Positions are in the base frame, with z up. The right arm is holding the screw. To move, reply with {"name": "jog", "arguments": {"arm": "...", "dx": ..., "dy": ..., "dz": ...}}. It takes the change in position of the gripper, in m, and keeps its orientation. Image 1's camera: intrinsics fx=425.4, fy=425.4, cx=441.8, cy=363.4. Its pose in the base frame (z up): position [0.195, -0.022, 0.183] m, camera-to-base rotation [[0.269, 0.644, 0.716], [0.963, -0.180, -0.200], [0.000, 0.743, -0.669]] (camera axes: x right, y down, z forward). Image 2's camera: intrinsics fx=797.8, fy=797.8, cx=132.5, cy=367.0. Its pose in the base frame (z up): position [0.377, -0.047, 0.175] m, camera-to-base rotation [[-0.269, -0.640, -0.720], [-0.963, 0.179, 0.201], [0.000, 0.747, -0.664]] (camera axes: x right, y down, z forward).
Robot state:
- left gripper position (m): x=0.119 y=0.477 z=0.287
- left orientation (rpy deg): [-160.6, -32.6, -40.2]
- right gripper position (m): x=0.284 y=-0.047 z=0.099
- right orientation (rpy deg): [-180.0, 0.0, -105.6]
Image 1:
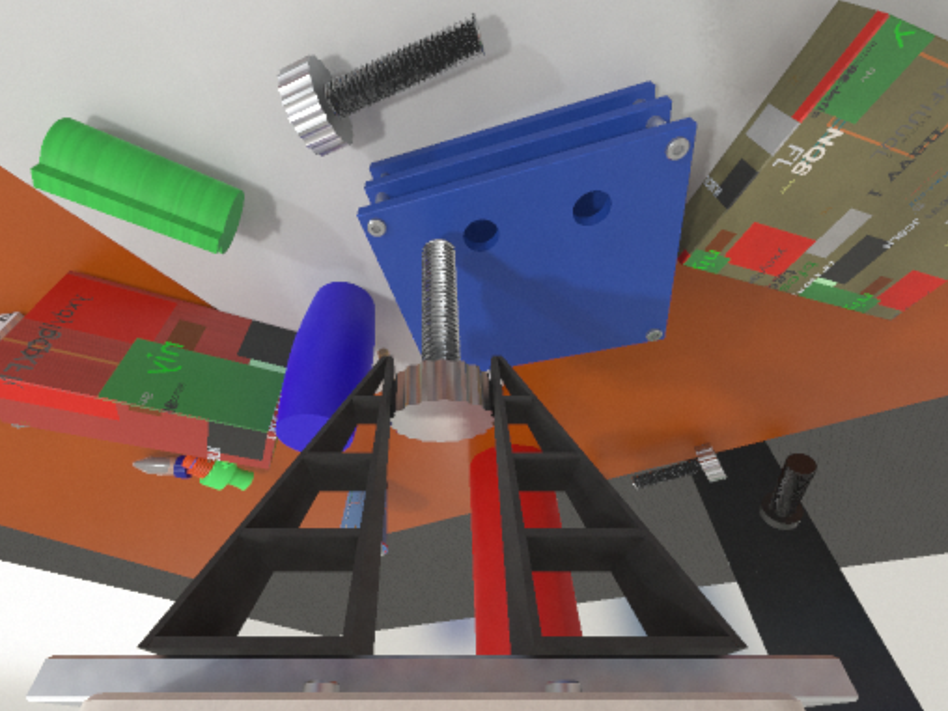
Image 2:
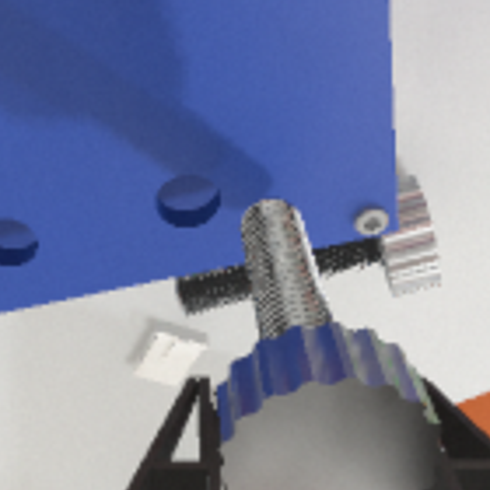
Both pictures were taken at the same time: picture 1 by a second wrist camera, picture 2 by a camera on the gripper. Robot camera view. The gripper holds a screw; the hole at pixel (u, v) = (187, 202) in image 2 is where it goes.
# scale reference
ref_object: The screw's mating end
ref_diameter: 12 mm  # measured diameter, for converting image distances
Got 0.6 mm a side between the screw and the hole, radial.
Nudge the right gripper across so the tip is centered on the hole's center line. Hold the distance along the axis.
{"name": "jog", "arguments": {"arm": "right", "dx": 0.003, "dy": 0.015, "dz": 0.000}}

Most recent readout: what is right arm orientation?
[-180.0, 0.0, -105.6]

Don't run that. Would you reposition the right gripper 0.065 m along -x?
{"name": "jog", "arguments": {"arm": "right", "dx": -0.065, "dy": 0.000, "dz": 0.000}}
